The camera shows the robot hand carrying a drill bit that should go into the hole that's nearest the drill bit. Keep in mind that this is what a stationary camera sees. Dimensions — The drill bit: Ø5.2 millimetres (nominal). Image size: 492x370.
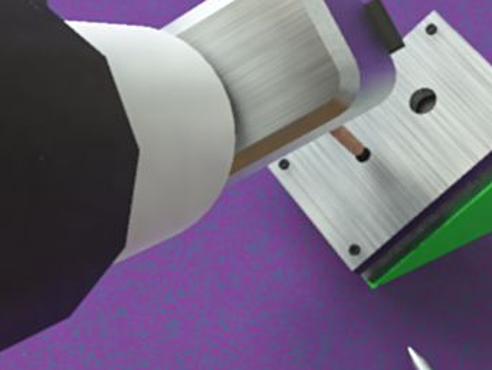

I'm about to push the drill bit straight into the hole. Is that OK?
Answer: Yes. It's lined up and straight, so slide it straight in.
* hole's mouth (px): (363, 154)
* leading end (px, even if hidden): (357, 149)
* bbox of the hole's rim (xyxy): [355, 147, 370, 162]
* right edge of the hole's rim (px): (370, 153)
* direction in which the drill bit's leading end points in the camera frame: [0.51, 0.25, 0.82]
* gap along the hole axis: 6.3 mm
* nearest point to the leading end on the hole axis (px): (357, 149)
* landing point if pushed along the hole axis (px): (363, 154)
